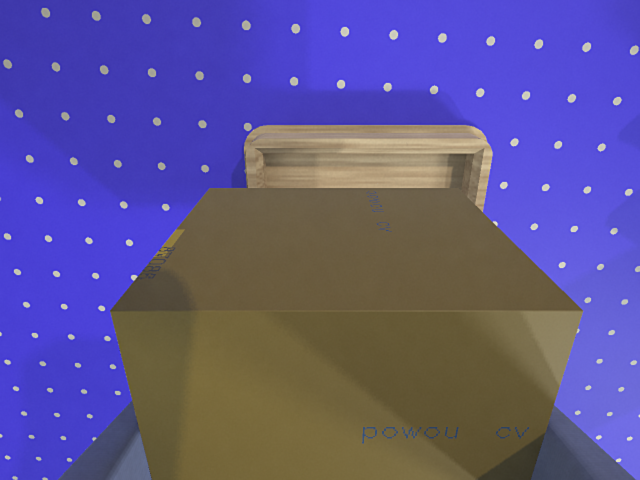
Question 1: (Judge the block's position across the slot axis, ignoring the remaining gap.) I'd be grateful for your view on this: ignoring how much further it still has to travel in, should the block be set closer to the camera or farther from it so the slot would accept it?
farther
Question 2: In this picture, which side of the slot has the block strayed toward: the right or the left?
It has strayed toward the left.
